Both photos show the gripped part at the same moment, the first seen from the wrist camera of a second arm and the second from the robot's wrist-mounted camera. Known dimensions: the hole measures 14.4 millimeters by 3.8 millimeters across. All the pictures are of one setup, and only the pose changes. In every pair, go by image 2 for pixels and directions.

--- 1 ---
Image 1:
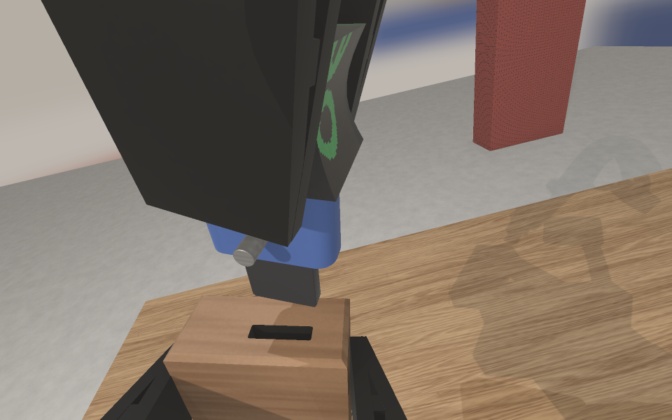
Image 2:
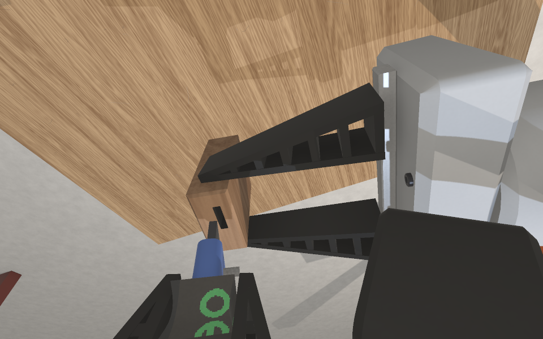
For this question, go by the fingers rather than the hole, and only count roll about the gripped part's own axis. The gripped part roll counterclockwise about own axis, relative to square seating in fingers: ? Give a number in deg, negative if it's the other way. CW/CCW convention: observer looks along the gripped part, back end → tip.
0
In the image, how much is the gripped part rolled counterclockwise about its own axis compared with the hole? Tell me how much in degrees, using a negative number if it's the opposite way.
-11
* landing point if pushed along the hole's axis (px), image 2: (219, 213)

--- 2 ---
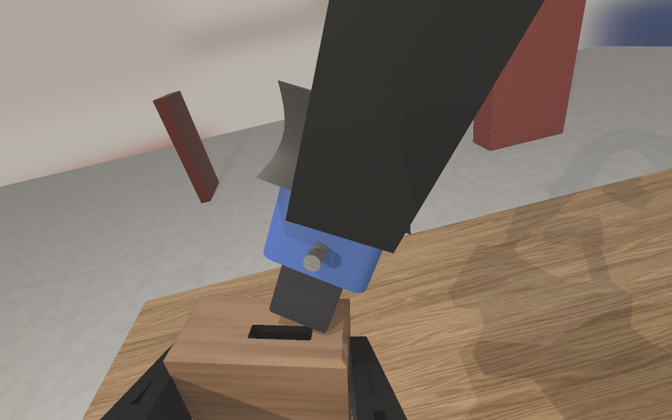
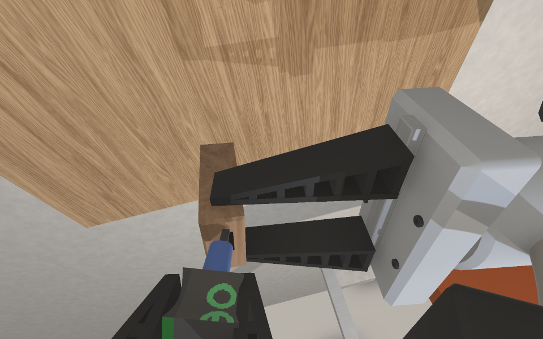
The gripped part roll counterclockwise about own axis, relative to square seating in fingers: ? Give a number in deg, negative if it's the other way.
-9
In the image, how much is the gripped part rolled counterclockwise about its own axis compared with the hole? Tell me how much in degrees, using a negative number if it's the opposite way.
-9
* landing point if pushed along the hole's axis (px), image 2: (224, 236)

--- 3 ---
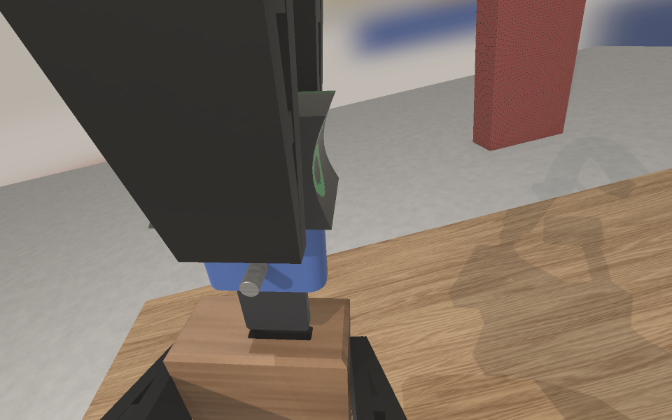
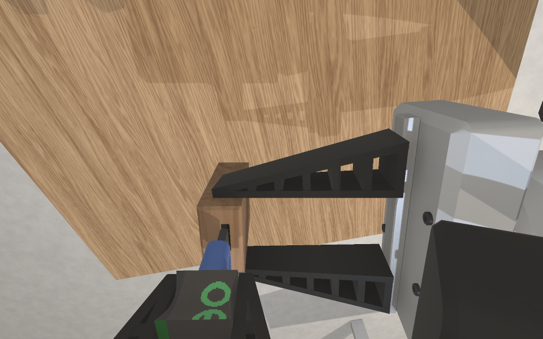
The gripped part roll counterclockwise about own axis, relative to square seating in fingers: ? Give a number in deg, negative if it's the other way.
0
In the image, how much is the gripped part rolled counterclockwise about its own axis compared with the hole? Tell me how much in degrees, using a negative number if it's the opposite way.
0
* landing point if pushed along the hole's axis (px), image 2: (226, 237)

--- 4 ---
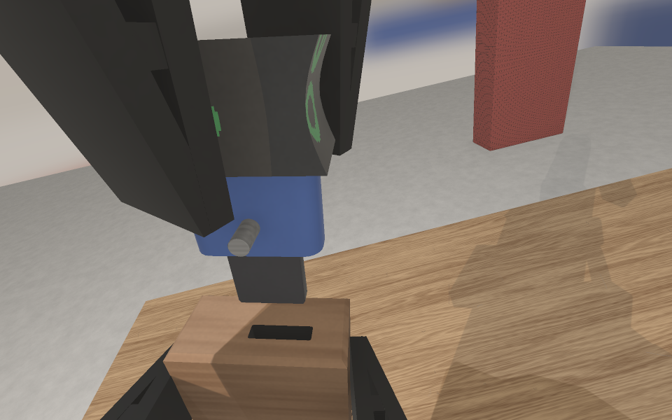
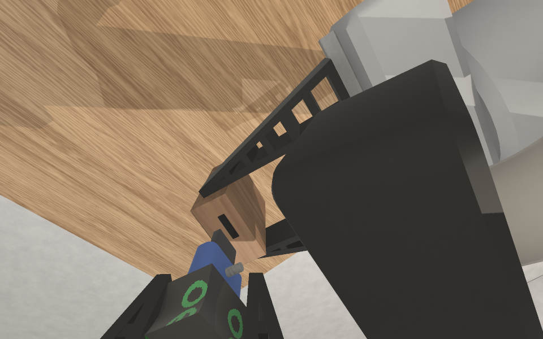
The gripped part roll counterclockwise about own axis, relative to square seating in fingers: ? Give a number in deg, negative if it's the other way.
+28
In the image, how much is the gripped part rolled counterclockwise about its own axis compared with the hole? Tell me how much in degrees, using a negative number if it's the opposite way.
0
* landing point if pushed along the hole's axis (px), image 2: (228, 226)

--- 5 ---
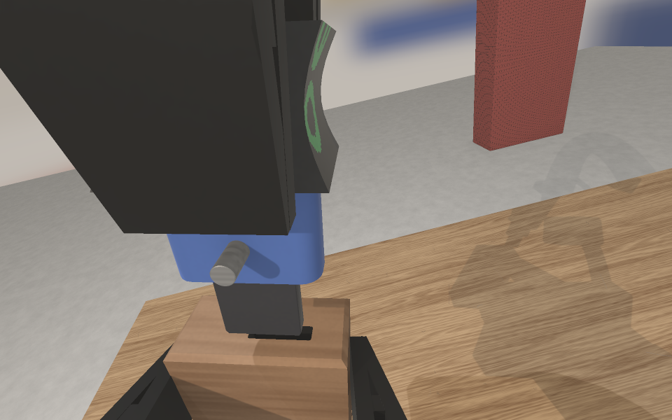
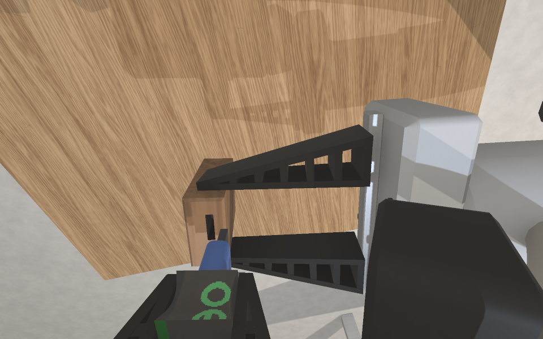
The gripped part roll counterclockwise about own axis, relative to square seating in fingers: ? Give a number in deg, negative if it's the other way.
0
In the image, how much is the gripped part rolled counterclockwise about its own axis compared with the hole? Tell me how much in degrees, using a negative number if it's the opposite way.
0
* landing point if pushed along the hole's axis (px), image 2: (227, 226)
